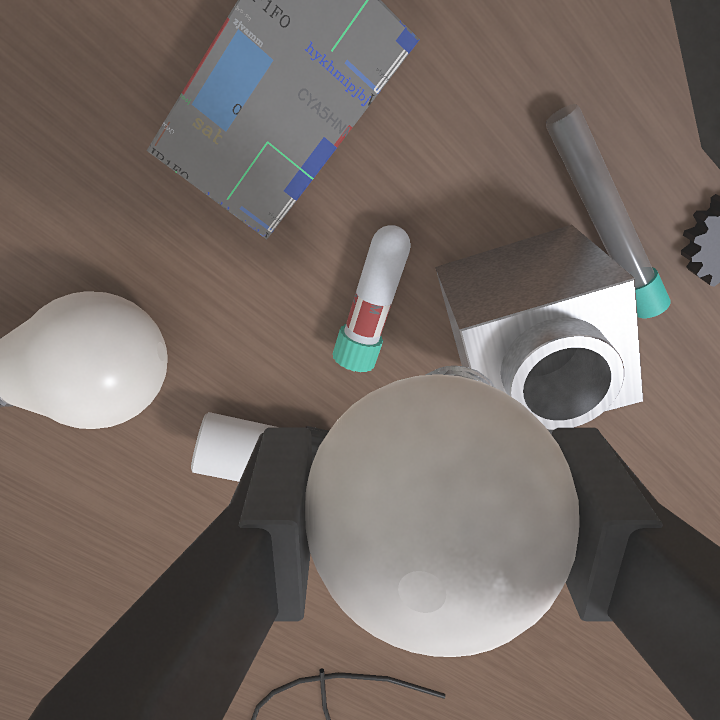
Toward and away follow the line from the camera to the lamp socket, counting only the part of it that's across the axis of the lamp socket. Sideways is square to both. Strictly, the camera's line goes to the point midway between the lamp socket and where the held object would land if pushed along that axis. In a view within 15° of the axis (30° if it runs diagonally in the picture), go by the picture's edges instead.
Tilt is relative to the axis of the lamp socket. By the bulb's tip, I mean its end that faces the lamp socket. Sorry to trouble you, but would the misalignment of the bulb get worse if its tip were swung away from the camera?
Yes

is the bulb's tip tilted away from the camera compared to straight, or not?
yes

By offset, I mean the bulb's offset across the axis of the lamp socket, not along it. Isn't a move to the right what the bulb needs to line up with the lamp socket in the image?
Yes

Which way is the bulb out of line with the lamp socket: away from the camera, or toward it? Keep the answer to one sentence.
It is out of line toward the camera.

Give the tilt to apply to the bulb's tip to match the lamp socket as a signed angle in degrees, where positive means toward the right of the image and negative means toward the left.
-6°
